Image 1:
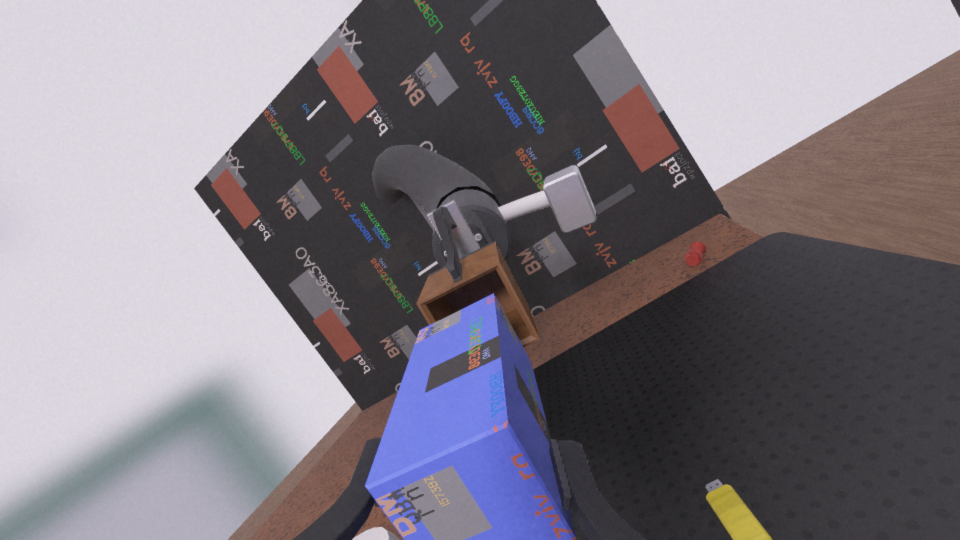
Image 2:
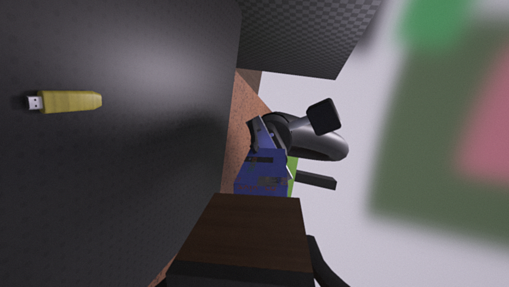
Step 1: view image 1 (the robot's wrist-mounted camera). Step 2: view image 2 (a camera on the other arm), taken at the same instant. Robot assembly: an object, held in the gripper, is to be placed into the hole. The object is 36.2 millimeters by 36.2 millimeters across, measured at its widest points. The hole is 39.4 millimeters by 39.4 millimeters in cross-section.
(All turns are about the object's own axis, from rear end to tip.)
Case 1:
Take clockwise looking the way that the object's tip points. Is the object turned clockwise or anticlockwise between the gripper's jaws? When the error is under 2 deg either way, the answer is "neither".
Anticlockwise
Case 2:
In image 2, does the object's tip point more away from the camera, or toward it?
Toward
